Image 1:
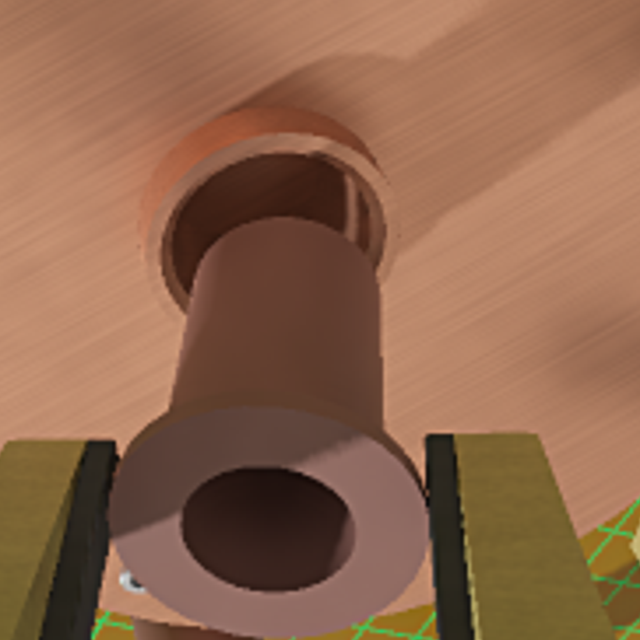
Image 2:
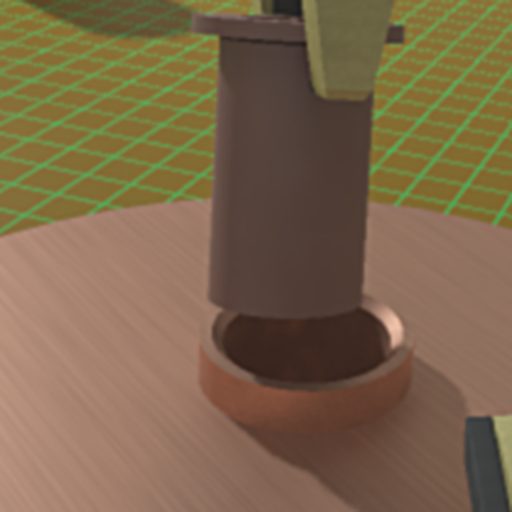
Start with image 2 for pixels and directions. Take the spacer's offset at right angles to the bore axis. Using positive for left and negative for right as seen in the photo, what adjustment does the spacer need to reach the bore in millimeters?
-2.8 mm
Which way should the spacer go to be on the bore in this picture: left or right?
right
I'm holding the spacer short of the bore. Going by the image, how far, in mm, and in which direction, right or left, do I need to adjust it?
2.8 mm, right
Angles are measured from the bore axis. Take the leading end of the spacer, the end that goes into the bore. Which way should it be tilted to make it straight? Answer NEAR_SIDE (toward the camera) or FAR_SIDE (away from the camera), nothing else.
FAR_SIDE
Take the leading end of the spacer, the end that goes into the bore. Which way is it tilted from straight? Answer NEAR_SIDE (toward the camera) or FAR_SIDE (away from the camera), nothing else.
NEAR_SIDE
